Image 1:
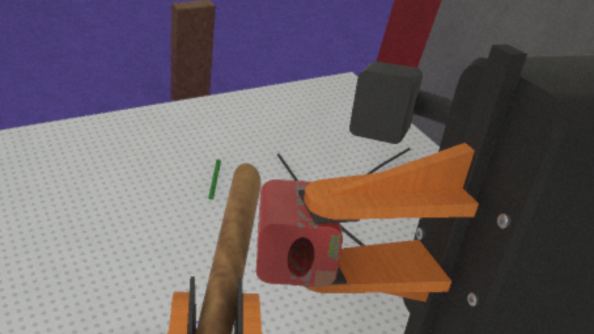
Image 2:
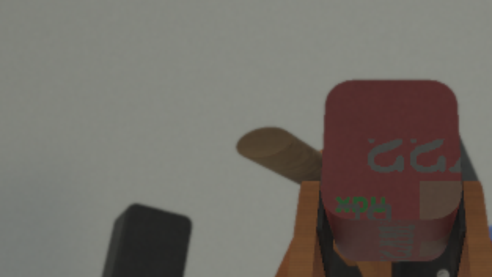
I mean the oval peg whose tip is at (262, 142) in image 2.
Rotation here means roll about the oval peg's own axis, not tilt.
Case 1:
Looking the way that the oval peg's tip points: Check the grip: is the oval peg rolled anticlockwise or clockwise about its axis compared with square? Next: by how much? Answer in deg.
Anticlockwise, 2 degrees

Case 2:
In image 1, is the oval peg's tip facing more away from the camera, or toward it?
Away

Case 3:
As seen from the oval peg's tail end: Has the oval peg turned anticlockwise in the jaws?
Yes
